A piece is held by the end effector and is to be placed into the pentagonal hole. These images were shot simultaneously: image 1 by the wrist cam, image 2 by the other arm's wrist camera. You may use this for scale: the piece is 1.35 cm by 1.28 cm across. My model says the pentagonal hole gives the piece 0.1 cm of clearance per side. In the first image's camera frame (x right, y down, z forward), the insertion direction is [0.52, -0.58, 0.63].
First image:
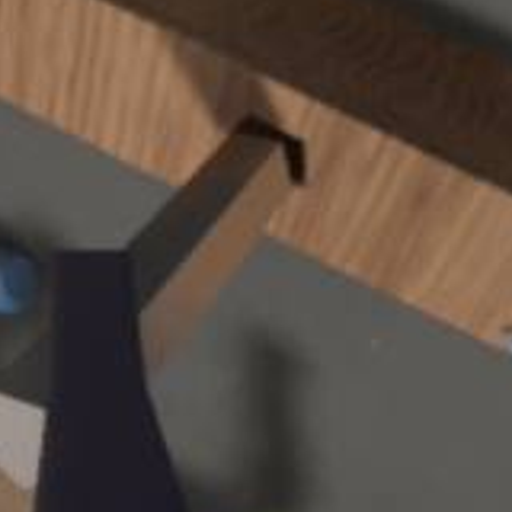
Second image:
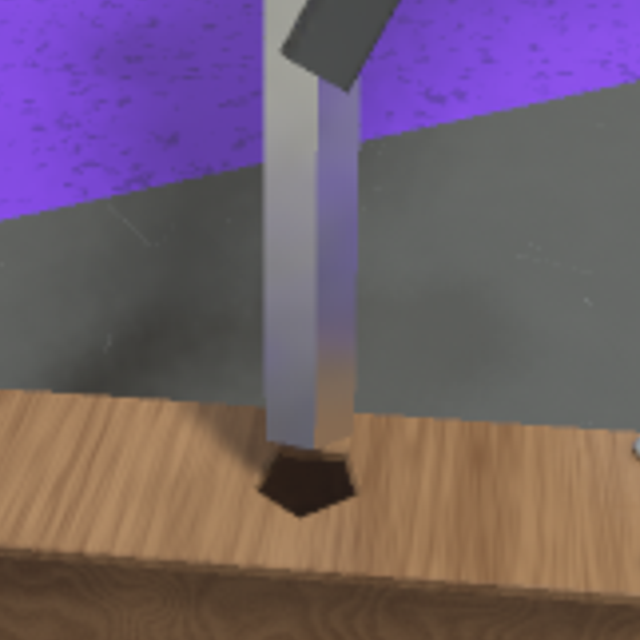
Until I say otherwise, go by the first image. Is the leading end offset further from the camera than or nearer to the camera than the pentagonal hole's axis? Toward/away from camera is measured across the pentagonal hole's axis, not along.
Nearer
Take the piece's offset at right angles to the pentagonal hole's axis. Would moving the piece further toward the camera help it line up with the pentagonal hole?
No
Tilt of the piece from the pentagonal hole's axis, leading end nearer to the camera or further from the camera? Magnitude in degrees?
18° further
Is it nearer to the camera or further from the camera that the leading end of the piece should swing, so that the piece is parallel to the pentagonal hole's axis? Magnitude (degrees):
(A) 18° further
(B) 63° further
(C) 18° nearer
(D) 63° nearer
C
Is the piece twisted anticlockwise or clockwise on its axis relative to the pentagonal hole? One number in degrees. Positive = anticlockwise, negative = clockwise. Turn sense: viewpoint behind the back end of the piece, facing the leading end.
16
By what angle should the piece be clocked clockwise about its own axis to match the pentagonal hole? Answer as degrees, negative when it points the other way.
16
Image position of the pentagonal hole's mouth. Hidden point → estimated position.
(265, 155)
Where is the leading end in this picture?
(253, 169)
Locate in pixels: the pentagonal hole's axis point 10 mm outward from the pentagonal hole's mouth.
(241, 195)
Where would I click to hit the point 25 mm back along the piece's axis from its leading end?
(194, 240)
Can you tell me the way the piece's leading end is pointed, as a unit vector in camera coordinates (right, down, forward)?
[0.48, -0.32, 0.82]
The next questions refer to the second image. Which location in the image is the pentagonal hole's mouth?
(306, 477)
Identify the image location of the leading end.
(308, 431)
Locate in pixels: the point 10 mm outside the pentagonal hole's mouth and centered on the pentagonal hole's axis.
(305, 427)
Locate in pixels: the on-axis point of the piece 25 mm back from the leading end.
(308, 274)
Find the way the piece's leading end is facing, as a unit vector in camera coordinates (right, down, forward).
[-0.02, 0.96, 0.28]
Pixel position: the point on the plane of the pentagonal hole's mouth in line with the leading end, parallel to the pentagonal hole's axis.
(308, 463)
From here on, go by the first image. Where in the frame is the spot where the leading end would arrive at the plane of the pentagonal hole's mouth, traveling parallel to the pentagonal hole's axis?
(269, 143)
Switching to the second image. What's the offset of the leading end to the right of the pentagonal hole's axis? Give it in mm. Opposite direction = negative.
0
